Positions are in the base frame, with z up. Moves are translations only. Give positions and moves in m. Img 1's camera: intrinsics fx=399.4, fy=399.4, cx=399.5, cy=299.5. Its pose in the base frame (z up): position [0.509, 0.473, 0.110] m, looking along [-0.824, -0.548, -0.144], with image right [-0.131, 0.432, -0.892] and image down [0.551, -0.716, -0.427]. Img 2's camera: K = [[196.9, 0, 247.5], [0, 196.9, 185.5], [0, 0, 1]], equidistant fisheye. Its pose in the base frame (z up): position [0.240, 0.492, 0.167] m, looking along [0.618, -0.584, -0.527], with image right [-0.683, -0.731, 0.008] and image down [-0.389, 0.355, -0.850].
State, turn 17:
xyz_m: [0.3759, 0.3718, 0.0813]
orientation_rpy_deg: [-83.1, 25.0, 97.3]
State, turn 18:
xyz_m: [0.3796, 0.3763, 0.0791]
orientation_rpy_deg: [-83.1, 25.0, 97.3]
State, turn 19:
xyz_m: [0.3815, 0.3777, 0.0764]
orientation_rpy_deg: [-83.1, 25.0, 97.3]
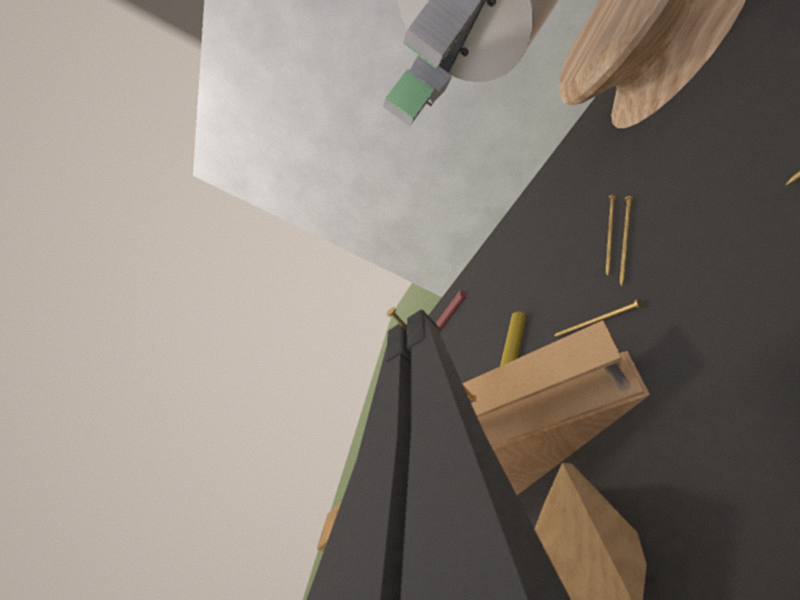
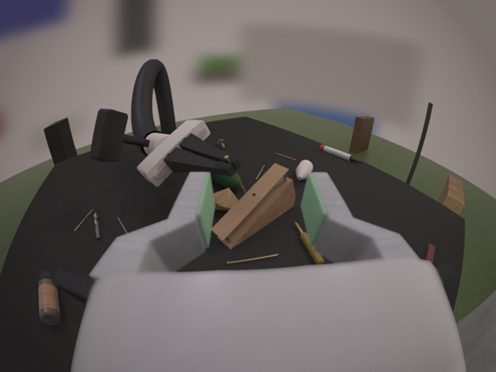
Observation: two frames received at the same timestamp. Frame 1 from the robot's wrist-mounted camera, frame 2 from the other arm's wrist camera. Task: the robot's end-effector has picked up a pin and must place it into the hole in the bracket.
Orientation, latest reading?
[-83.1, 25.0, 97.3]
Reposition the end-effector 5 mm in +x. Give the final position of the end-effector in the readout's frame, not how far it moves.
[0.3865, 0.3777, 0.0764]
